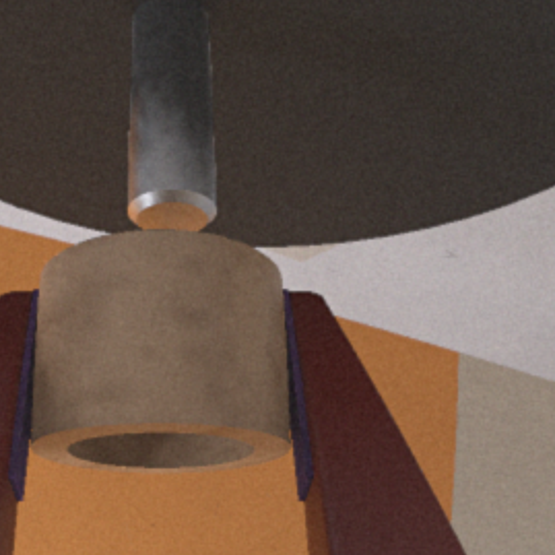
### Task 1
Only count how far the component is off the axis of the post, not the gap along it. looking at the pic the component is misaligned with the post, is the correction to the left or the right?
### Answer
to the right
